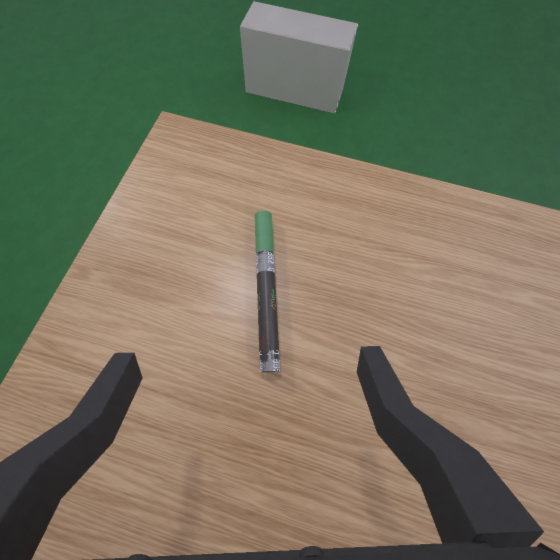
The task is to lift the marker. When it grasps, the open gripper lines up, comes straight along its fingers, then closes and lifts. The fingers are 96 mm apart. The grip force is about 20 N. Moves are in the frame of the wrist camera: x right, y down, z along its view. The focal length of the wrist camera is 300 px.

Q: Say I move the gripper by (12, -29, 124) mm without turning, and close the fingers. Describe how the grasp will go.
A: It's held firmly, and lifts cleanly.
